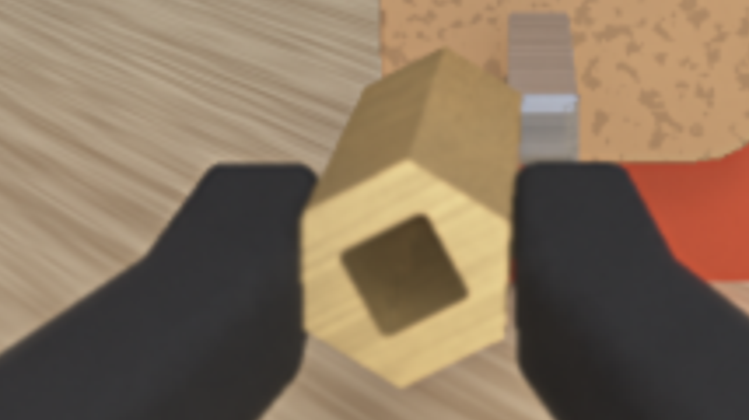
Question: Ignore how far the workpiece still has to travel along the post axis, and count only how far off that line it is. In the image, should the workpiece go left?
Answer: No
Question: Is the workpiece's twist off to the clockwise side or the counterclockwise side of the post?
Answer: counterclockwise
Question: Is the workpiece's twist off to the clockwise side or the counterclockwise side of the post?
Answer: counterclockwise
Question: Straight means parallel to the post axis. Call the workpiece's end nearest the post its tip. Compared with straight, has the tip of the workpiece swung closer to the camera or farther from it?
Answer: farther
